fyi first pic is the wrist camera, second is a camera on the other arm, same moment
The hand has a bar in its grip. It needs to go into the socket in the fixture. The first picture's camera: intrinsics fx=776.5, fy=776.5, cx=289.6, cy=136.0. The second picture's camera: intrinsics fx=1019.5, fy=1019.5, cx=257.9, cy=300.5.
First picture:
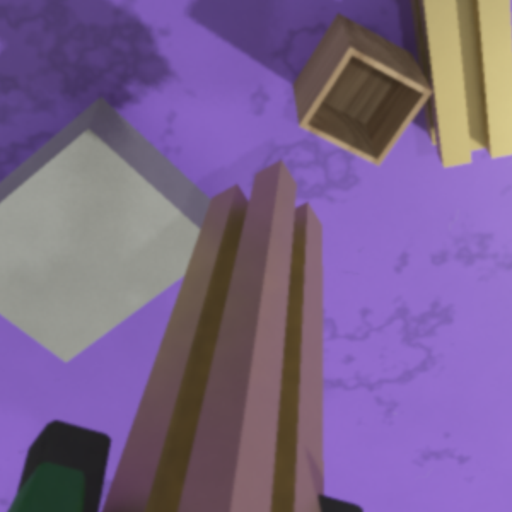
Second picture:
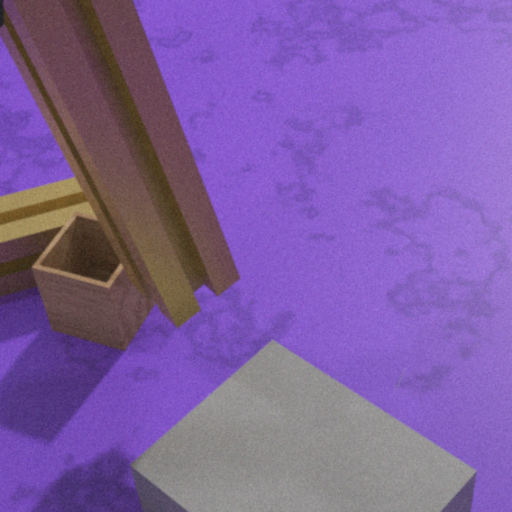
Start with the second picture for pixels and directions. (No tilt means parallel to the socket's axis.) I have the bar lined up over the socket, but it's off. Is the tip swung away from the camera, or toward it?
Away from the camera.
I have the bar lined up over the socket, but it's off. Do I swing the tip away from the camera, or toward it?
Toward the camera.
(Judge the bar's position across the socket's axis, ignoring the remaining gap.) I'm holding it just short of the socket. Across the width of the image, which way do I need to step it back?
To the left.
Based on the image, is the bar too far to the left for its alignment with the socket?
No
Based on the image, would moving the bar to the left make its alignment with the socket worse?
No
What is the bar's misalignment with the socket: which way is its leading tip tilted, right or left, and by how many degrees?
Right, 10.1 degrees
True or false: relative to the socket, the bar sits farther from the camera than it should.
False
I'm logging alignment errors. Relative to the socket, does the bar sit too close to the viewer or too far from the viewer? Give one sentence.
It sits too close to the viewer.
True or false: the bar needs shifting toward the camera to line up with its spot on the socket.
False
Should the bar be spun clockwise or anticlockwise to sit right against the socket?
anticlockwise
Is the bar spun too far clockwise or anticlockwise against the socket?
clockwise
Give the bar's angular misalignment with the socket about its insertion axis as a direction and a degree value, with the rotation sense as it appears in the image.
clockwise 29.2 deg
